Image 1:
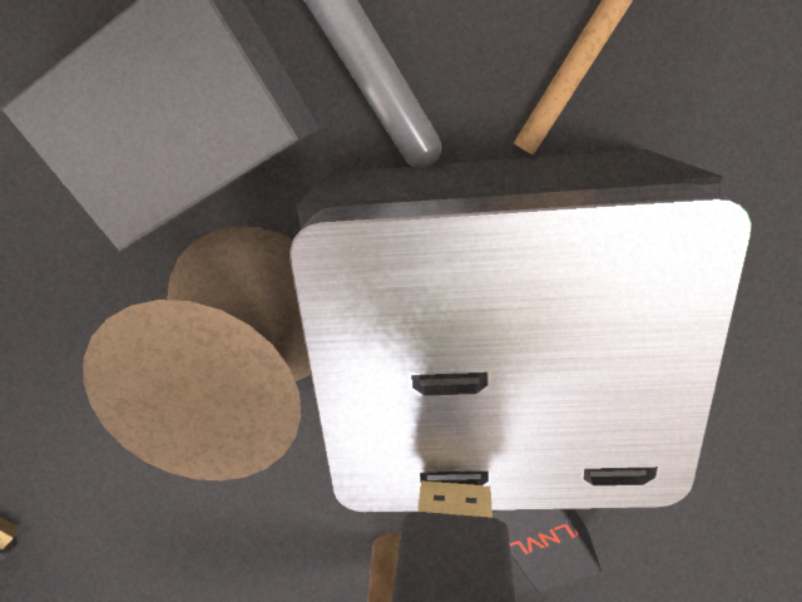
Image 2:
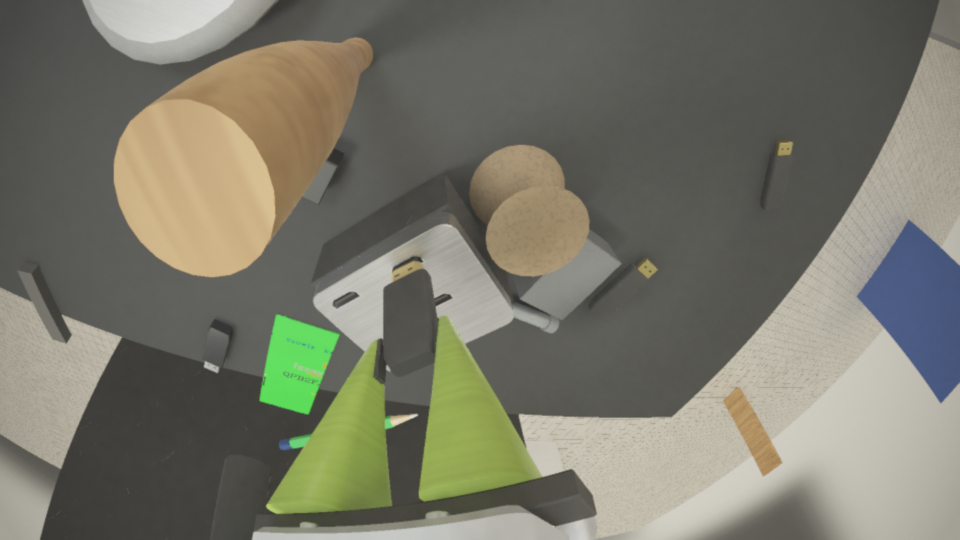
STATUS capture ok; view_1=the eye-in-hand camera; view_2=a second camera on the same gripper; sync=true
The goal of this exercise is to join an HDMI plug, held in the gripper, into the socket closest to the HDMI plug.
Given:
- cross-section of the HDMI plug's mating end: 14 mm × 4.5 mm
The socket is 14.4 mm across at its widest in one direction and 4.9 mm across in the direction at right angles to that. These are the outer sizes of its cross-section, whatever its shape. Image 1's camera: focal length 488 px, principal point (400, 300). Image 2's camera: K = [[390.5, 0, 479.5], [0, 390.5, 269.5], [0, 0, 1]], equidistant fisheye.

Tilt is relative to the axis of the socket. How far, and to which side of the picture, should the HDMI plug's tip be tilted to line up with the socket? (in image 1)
3° to the left
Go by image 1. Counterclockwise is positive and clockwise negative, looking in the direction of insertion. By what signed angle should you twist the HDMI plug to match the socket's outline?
+4°
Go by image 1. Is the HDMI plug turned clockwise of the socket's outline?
Yes.
